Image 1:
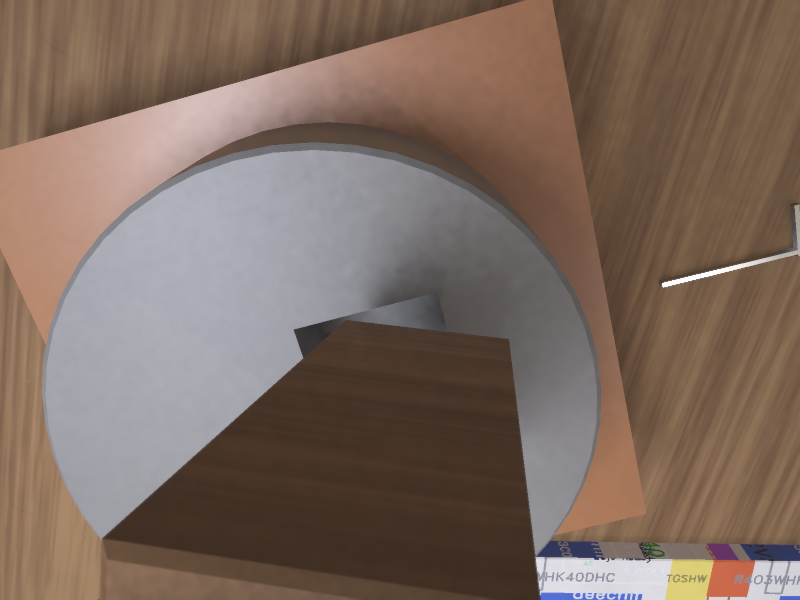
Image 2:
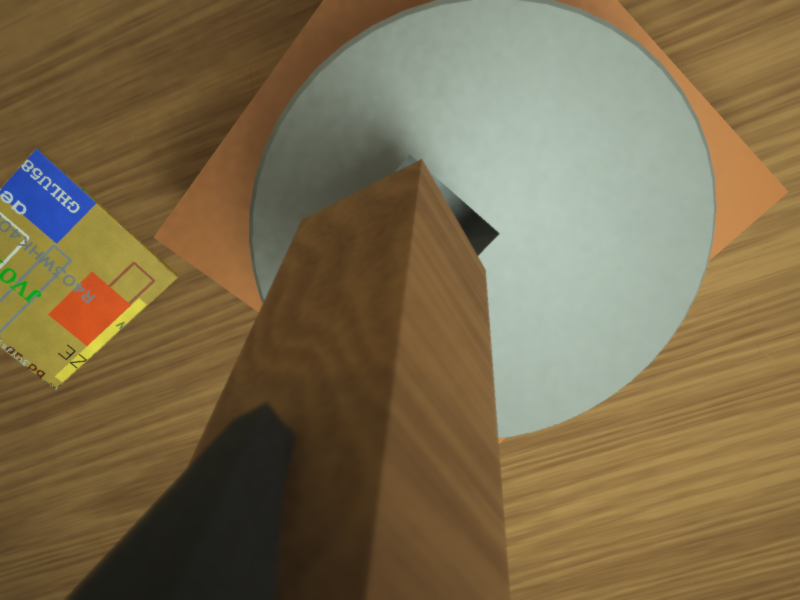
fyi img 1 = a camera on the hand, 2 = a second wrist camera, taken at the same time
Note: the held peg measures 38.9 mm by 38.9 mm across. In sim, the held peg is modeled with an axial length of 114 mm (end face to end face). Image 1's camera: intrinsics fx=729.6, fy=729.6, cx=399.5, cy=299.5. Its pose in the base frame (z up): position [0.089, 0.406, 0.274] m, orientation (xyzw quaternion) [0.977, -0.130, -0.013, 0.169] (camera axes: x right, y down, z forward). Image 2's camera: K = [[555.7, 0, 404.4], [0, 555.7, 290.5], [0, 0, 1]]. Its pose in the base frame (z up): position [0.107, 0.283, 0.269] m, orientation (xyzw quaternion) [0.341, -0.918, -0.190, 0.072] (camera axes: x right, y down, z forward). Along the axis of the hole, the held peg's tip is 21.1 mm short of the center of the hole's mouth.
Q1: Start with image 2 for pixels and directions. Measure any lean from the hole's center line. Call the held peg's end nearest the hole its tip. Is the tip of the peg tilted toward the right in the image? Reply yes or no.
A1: yes
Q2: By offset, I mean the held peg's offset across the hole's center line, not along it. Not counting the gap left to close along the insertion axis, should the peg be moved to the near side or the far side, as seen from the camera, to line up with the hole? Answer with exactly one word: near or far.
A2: far
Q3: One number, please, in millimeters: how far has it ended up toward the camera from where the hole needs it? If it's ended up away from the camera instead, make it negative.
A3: +5.9 mm
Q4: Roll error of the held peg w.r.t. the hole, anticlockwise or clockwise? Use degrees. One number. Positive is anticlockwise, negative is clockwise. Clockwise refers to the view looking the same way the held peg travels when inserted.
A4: -19.9
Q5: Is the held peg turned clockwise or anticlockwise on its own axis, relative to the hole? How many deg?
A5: 19.9° clockwise
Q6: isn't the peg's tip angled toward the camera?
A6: yes
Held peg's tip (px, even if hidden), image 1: (418, 406)
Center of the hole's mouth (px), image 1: (384, 376)
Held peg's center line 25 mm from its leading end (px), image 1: (407, 441)
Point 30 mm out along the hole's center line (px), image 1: (384, 432)
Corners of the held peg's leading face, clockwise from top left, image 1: (351, 324), (503, 342), (485, 487), (339, 467)
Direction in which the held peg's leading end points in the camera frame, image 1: [0.12, -0.15, 0.98]
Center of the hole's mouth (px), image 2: (415, 239)
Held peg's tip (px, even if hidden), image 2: (395, 243)
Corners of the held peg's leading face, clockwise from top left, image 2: (308, 219), (420, 162), (480, 266), (375, 309)
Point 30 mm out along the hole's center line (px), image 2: (417, 273)
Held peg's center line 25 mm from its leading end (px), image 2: (386, 294)
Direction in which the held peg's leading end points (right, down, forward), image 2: [0.08, -0.59, 0.80]
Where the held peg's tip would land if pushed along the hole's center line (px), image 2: (396, 222)
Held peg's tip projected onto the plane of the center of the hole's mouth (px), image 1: (415, 369)
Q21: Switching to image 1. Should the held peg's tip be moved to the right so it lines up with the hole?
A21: No
